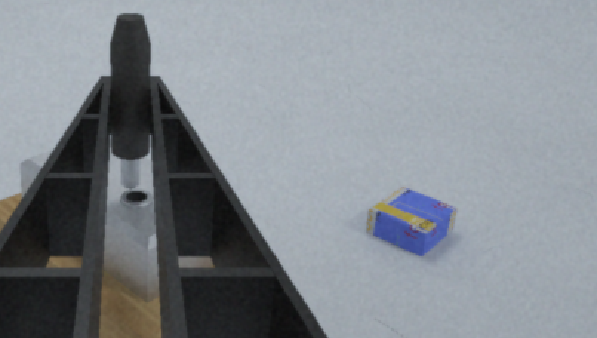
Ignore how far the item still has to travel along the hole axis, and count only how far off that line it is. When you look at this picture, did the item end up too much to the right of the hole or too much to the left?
left
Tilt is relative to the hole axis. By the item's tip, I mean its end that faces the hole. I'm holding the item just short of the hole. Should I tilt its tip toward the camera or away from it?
Toward the camera.
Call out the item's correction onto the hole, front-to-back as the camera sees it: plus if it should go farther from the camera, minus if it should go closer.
-3.4 mm
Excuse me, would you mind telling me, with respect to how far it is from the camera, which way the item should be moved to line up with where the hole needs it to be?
Nearer the camera
